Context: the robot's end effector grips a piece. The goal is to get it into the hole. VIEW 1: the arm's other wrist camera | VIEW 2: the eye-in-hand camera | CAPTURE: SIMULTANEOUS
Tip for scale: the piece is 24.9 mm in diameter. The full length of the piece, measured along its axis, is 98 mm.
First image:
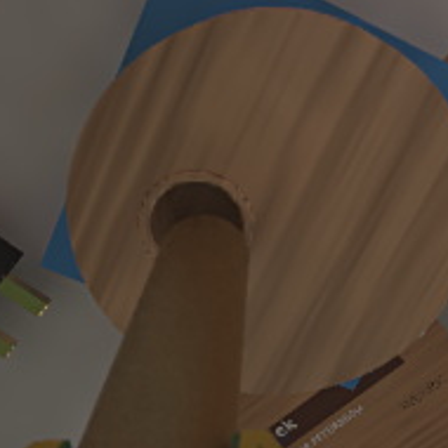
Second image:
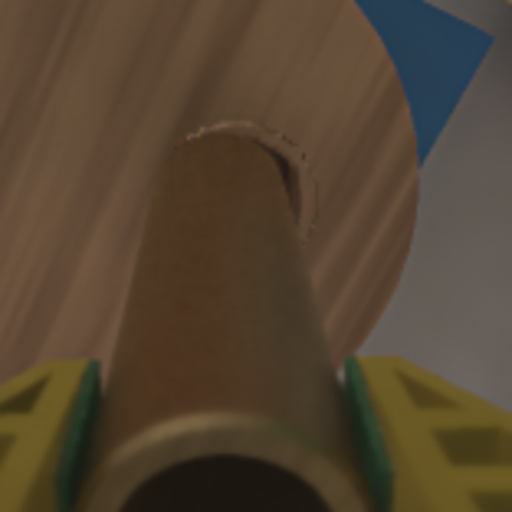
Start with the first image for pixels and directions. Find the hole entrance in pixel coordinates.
(195, 226)
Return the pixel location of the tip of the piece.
(205, 256)
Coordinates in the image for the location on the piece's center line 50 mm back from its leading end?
(179, 364)
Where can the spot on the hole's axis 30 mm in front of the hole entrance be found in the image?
(178, 274)
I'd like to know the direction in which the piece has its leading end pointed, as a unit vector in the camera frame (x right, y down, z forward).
[-0.06, -0.29, 0.96]
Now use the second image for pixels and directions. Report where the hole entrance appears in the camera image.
(236, 204)
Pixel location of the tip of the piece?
(219, 195)
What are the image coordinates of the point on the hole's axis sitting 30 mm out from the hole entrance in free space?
(244, 257)
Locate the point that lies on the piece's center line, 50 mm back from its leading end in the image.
(221, 303)
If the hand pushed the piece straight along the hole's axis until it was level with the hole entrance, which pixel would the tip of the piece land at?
(218, 181)
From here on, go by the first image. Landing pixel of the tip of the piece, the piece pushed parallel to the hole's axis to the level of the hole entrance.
(209, 242)
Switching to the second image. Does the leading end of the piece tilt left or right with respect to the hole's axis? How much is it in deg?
Right, 1°
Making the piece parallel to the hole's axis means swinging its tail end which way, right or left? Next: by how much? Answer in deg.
Right, 1°
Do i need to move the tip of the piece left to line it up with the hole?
No
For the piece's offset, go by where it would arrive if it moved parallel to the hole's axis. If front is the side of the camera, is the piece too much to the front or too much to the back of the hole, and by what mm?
Too much to the front, 5.4 mm.
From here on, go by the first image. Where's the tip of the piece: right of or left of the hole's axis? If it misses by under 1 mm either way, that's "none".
Right
